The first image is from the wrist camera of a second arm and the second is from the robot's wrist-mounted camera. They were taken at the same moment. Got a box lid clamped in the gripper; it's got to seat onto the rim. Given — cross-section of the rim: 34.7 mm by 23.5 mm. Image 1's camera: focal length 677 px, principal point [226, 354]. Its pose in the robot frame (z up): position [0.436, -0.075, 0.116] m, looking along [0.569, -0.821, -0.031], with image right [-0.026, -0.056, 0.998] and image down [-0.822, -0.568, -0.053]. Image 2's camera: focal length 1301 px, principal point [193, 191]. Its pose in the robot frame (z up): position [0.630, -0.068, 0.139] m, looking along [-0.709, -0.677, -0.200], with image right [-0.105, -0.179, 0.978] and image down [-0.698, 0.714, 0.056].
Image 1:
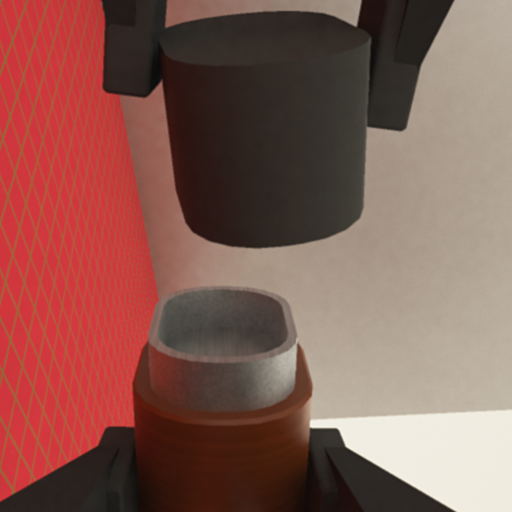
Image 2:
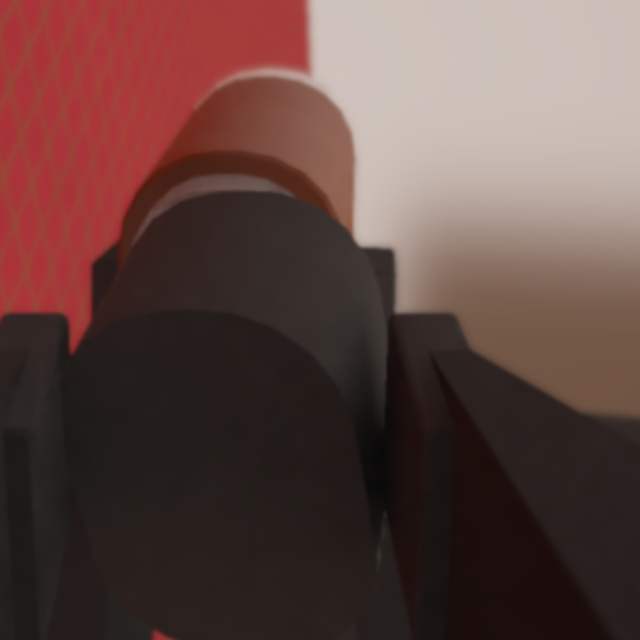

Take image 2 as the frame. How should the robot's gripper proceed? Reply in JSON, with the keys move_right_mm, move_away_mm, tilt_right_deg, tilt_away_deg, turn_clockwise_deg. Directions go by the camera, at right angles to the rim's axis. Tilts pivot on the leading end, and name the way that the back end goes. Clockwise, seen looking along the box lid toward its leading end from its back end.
{"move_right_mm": -5.0, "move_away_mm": 6.3, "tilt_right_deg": 2, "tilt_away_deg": -12, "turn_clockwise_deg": 9}
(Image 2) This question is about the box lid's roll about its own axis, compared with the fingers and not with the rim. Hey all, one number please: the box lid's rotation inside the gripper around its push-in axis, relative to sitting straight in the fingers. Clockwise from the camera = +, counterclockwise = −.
-11°
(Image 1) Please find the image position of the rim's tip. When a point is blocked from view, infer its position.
[222, 319]
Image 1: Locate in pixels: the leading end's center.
[263, 195]
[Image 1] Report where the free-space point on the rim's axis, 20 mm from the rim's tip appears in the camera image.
[223, 197]
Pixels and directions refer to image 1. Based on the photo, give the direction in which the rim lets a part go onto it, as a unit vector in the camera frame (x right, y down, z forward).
[-0.01, 0.91, 0.41]
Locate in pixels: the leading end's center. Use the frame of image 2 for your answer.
[262, 352]
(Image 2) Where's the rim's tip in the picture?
[223, 327]
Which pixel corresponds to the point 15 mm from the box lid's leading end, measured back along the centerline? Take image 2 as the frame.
[235, 435]
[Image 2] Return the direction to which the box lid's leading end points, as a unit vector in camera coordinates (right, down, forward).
[0.22, -0.43, 0.88]
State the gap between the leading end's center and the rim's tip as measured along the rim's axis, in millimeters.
19
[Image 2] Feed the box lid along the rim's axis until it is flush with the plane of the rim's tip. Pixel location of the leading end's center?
[276, 292]
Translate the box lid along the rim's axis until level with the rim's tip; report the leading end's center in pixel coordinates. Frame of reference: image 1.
[260, 309]
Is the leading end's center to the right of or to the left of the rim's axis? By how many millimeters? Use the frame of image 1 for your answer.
6 mm right
